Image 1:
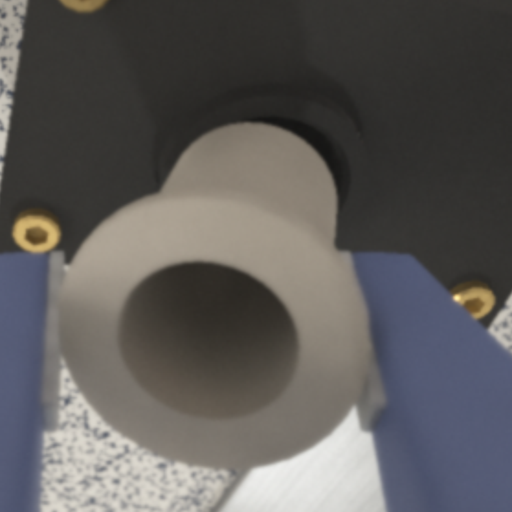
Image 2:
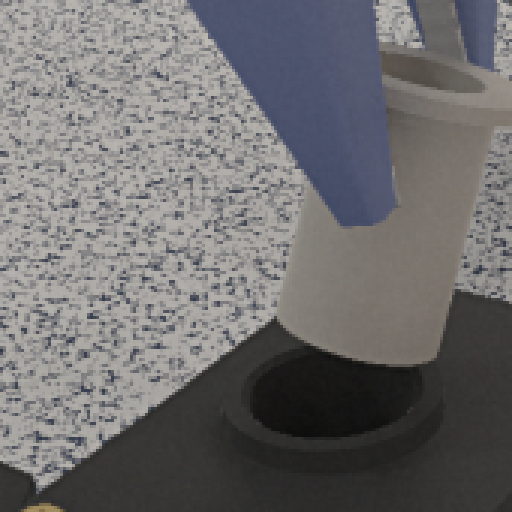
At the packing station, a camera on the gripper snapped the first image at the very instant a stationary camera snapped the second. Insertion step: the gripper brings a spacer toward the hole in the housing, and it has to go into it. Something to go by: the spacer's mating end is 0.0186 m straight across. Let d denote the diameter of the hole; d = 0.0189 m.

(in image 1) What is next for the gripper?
Swing the spacer's back end 11 degrees to the right and 17 degrees away from the viewer, pivoting on its tip. Move the spacer 1.8 mm to the right and 3.0 mm away from the viewer. Then push it straight in.
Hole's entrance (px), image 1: (263, 189)
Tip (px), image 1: (250, 203)
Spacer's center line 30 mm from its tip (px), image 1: (206, 342)
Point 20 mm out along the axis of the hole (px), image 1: (290, 302)
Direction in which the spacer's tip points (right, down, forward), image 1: [0.26, -0.41, 0.87]
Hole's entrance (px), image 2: (332, 388)
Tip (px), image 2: (356, 329)
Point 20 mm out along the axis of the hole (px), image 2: (319, 225)
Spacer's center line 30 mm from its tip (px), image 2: (421, 73)
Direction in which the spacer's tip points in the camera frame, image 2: [-0.23, 0.96, 0.13]
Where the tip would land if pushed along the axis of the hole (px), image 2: (360, 379)
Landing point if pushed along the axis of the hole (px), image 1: (243, 172)
